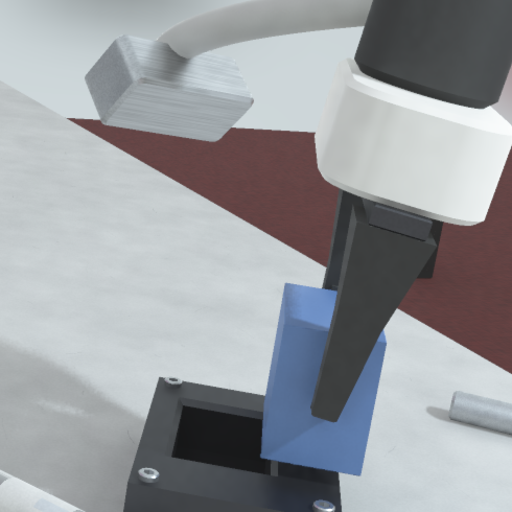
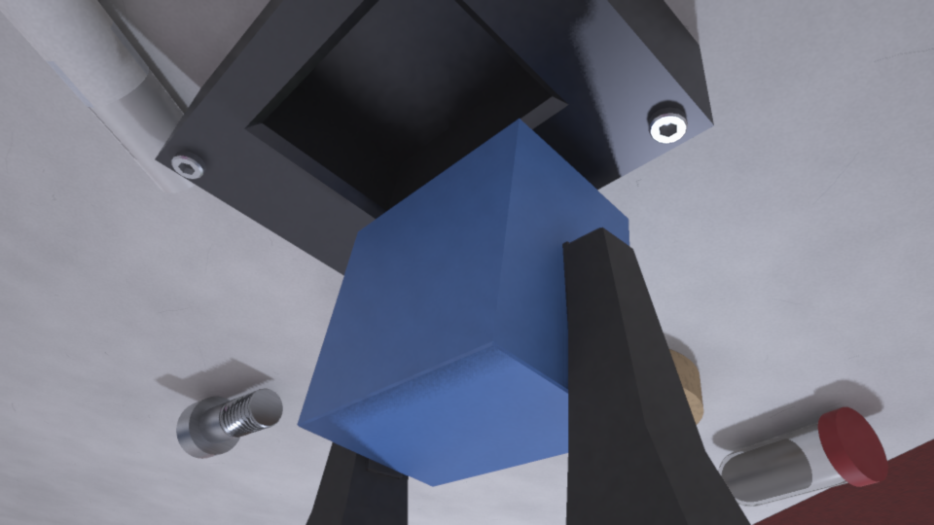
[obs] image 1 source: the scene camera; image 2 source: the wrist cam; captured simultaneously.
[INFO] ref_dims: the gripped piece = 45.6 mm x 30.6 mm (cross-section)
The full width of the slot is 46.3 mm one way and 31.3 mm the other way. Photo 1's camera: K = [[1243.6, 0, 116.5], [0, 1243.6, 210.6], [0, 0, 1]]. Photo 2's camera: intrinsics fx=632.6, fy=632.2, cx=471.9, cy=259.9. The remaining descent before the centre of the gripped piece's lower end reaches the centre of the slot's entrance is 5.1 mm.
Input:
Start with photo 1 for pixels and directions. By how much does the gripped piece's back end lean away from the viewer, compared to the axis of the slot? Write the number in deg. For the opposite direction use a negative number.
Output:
0
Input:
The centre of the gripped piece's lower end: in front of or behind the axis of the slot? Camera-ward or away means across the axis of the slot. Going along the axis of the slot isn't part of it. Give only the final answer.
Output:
in front
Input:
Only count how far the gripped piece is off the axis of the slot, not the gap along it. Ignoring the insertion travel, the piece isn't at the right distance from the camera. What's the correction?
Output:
Move it farther from the camera.
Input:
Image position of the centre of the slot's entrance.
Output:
(225, 434)
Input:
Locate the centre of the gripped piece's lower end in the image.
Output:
(309, 438)
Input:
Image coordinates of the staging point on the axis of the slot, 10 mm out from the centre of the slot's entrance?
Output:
(229, 406)
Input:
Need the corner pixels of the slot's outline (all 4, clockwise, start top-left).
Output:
(184, 400), (273, 416), (271, 472), (171, 454)
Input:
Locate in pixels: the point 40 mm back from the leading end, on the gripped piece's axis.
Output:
(330, 321)
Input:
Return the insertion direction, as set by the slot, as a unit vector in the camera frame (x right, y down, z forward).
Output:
[-0.13, 0.96, 0.24]
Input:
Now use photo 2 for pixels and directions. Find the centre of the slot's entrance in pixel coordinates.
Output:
(396, 117)
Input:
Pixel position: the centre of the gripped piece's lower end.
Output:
(486, 224)
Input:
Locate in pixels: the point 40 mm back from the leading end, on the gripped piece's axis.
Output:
(459, 408)
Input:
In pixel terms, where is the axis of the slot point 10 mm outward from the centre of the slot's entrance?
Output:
(385, 154)
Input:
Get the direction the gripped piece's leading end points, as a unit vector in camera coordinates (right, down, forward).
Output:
[0.12, -0.77, 0.62]
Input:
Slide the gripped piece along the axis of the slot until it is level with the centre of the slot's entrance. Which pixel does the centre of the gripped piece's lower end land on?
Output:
(489, 206)
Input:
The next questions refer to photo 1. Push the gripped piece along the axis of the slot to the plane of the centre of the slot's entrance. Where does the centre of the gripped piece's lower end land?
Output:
(306, 452)
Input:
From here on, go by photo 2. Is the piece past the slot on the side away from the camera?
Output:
Yes
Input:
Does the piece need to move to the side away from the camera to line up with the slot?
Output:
No
